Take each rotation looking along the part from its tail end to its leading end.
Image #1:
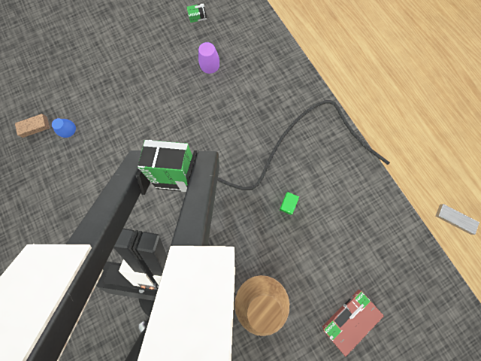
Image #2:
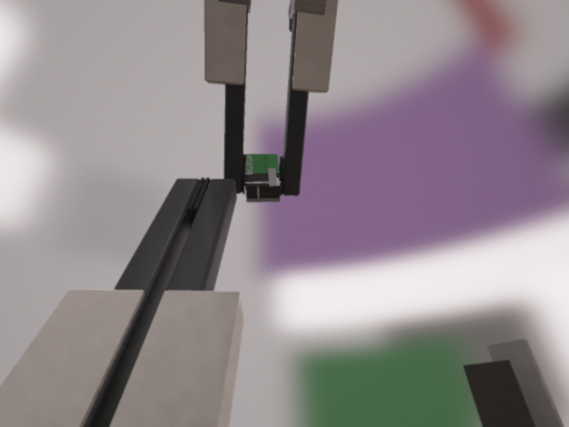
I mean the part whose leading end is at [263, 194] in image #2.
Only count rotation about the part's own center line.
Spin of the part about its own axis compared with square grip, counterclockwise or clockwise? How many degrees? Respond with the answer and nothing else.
clockwise, 5°
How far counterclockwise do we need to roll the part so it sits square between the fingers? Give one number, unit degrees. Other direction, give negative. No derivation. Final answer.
+5
